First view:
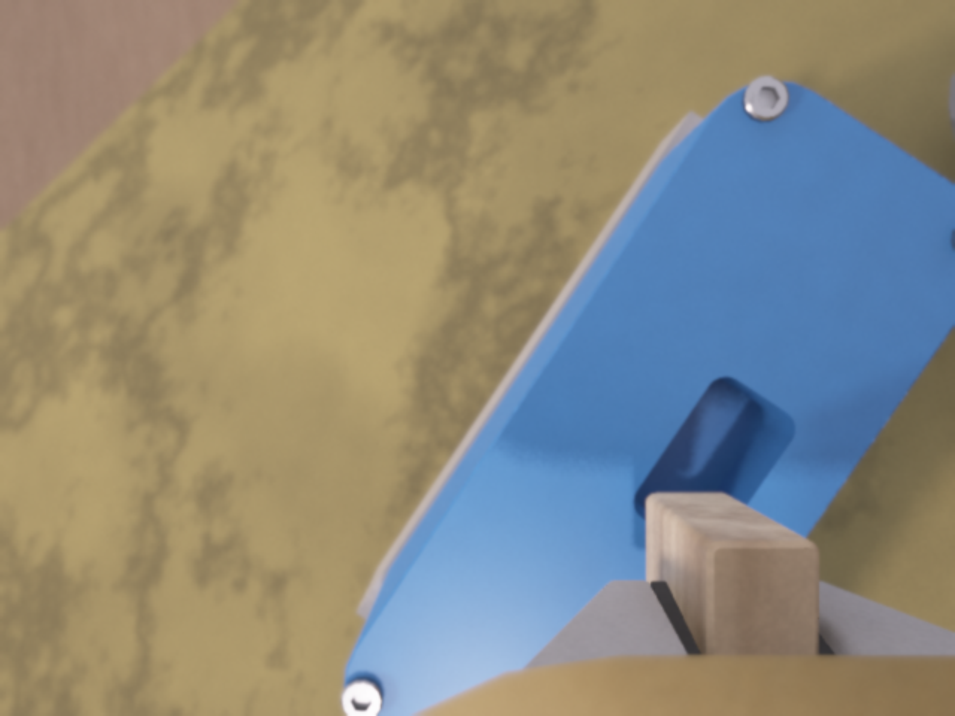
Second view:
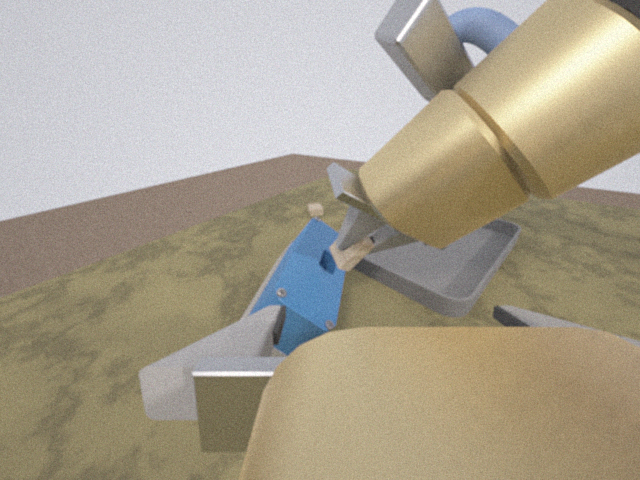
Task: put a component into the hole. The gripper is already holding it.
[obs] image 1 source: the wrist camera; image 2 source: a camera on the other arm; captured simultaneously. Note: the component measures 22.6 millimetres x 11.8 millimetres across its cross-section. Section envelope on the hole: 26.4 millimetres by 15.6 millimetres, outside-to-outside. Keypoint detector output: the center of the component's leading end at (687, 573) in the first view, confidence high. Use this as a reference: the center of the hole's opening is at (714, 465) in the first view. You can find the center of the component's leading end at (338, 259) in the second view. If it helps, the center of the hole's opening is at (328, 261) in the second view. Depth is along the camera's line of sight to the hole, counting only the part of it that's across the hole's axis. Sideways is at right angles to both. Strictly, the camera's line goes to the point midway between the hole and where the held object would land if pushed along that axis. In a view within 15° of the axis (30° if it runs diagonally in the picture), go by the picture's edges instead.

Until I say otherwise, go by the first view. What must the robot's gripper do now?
Swing the component's back end 3 deg left and 2 deg down in the image, pivoting on its leading end. Twist it 33 deg clockwise, as seen from its back end. Shift the component 8 mm right and 12 mm up in the image. Then push it straight in.
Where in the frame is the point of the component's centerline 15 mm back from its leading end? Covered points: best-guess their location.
(720, 607)
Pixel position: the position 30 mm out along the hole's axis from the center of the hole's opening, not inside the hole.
(776, 510)
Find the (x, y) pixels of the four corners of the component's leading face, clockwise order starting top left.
(649, 496), (725, 496), (725, 650), (649, 650)
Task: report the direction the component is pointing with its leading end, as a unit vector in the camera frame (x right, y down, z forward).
[-0.02, -0.01, 1.00]
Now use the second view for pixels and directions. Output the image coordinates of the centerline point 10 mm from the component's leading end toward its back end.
(346, 251)
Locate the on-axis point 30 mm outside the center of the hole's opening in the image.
(350, 239)
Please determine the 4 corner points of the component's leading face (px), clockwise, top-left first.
(329, 248), (338, 251), (347, 271), (338, 268)
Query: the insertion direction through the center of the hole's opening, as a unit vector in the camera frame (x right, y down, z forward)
[-0.58, 0.65, 0.50]
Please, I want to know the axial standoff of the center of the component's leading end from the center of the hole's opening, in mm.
16
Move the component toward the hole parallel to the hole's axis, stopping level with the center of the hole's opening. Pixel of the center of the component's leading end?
(326, 271)
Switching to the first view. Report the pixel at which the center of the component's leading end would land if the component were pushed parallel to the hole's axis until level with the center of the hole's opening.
(664, 541)
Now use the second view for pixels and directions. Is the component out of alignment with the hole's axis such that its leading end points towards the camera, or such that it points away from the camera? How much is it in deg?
4 deg towards
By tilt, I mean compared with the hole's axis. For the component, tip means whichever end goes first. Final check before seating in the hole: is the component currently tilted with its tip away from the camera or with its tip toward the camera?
It is tilted with its tip 4° toward the camera.
